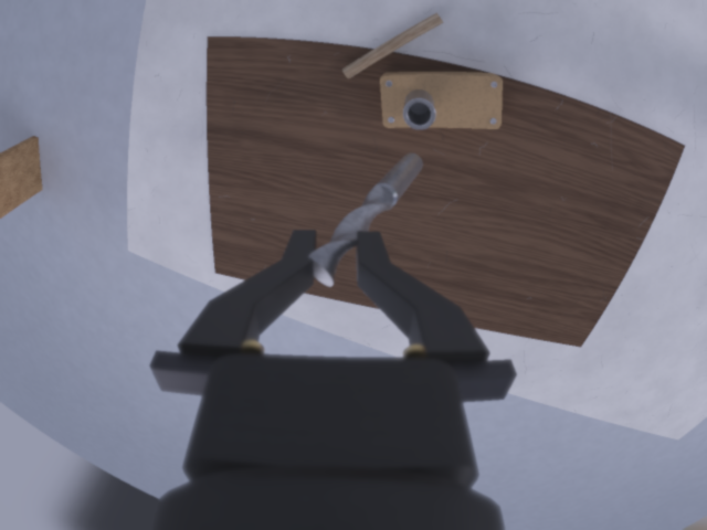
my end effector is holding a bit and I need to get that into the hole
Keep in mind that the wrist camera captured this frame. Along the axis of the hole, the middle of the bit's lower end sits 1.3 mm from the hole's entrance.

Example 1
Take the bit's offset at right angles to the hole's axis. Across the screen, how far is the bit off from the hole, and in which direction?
3 mm to the left
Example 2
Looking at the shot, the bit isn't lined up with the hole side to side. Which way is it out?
Left
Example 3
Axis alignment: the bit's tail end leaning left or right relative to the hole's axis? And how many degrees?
left, 14°
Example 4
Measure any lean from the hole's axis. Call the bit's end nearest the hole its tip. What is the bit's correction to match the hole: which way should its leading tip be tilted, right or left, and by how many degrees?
Left, 14 degrees
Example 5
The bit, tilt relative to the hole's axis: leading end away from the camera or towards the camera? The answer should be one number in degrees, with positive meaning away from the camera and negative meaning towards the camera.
1
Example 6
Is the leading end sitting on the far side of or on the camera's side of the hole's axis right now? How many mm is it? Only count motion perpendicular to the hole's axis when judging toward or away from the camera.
far side, 28 mm
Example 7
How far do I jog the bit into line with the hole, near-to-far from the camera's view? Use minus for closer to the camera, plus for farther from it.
-28 mm
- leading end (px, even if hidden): (412, 162)
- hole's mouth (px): (419, 114)
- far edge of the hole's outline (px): (419, 125)
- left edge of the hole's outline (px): (407, 113)
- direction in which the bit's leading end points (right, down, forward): [0.42, -0.51, 0.75]
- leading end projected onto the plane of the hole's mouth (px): (412, 162)
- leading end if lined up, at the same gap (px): (419, 114)
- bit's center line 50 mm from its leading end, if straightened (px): (410, 199)
